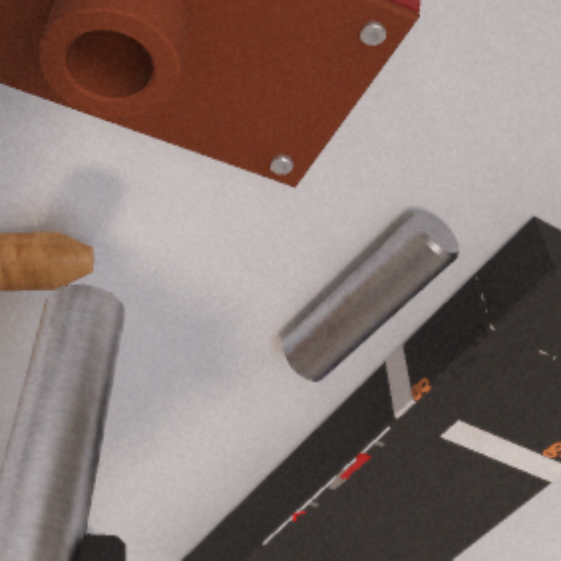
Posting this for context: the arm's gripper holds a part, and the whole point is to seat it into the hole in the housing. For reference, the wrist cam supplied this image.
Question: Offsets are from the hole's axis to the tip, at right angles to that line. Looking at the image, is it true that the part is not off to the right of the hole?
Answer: No

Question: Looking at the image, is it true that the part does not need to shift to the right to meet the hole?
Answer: Yes

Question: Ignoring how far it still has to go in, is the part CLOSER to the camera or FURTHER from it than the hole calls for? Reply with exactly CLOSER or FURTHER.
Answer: FURTHER

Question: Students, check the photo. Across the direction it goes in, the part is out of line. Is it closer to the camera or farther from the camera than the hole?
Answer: Farther

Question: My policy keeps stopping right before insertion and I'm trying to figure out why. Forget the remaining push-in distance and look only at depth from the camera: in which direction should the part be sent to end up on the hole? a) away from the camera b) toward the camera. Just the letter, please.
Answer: b
